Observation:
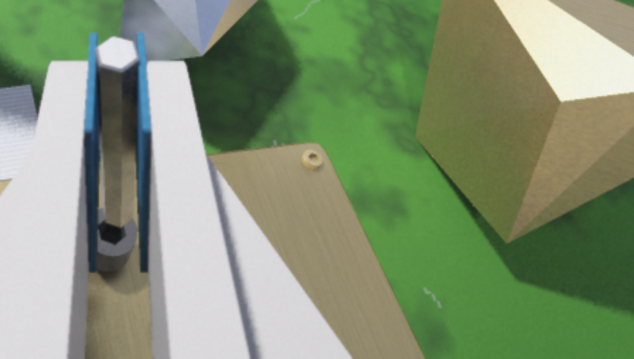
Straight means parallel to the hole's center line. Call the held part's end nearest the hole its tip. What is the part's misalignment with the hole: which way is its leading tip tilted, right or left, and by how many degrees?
Right, 7 degrees
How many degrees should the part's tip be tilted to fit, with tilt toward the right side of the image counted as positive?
-7°
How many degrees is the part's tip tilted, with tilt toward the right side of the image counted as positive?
7°
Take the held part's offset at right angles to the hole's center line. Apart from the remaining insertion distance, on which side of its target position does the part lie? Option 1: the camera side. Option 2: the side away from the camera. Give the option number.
1
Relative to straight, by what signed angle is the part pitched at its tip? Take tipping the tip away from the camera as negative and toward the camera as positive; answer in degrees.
-3°
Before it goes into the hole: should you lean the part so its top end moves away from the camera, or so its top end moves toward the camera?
away
